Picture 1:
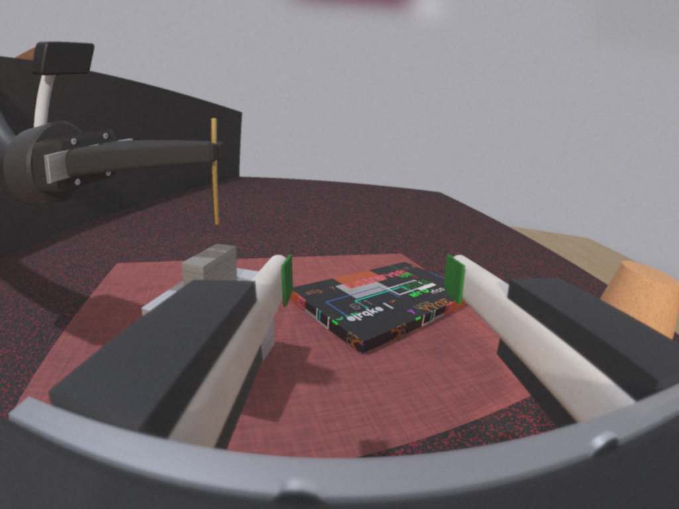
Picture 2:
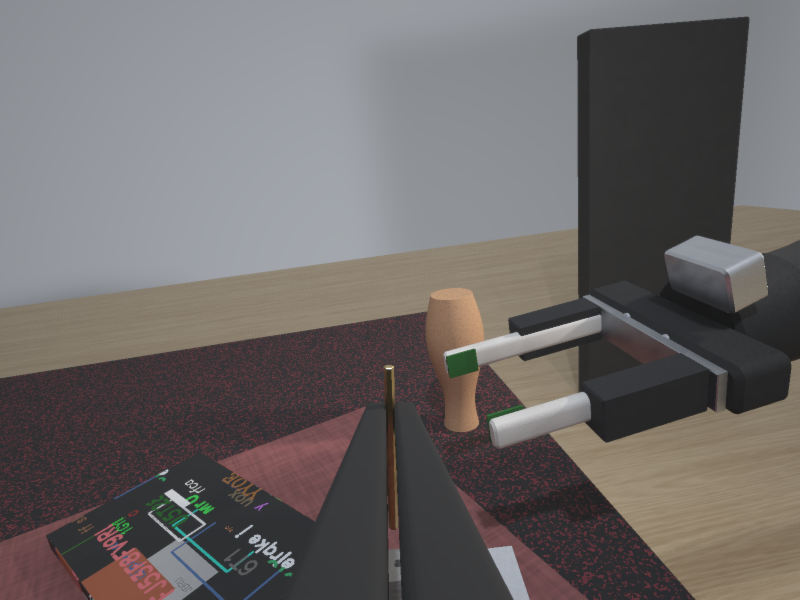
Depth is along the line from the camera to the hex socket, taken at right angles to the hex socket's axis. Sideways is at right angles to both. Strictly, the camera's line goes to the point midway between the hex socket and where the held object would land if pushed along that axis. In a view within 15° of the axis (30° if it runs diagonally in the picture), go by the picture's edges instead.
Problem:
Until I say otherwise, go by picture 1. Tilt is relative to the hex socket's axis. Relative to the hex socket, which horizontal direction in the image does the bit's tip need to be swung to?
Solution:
Left
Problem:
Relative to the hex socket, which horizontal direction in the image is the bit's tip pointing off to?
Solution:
Right
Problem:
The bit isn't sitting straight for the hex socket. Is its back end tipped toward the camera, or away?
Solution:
Toward
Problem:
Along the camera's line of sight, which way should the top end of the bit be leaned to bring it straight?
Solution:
Away from the camera
